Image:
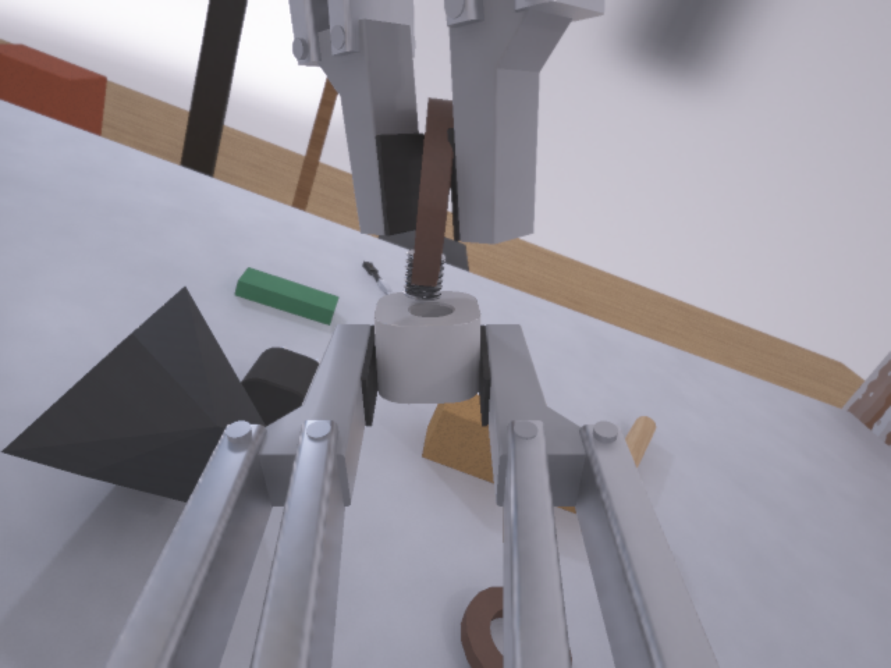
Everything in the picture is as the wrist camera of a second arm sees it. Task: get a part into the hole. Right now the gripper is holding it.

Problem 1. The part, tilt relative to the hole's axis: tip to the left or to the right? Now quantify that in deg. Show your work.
Tip at (422, 295)
30 mm back along its center line: (434, 171)
If it were straight, that would be at (419, 171)
The difference has a component of 15.1 px to the right
At about 4.32 px/mm, that's 15.1 / 4.32 = 3.5 mm
Its back end leans asin(3.5 / 30) = 7° that way, so its tip points to the left
Final answer: Left, 7 degrees
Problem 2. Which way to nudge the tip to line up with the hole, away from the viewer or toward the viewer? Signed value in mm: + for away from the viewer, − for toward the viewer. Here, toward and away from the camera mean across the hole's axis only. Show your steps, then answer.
Tip at (422, 295), hole at (431, 309)
Gap along the axis ≈ 2.0 mm
Pushed straight in, it lands at (422, 302)
Its miss has a component of 6.7 px away from the viewer
Scale that way ≈ 1.29 px/mm
Offset = 6.7 / 1.29 = 5.2 mm
Final answer: -5.2
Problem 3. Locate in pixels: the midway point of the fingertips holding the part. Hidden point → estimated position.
(441, 233)
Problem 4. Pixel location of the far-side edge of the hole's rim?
(431, 302)
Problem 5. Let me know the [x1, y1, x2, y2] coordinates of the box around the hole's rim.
[410, 302, 452, 316]
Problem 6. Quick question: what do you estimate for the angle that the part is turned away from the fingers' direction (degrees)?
10 degrees
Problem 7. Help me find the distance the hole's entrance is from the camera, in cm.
13.6 cm
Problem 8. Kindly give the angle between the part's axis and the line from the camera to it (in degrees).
73 degrees
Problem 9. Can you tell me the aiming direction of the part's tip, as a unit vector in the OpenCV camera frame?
[-0.11, 0.93, 0.35]
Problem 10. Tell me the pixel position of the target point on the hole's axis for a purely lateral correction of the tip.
(431, 301)
